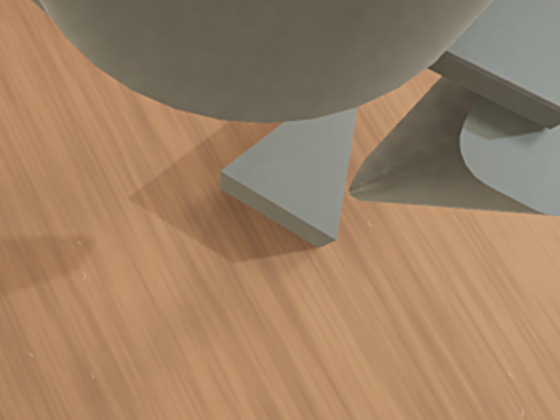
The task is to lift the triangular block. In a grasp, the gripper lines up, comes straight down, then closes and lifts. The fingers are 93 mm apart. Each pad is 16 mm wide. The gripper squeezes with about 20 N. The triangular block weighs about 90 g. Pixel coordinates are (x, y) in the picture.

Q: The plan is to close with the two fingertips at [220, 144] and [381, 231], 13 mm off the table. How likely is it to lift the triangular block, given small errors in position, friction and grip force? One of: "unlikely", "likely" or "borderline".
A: likely
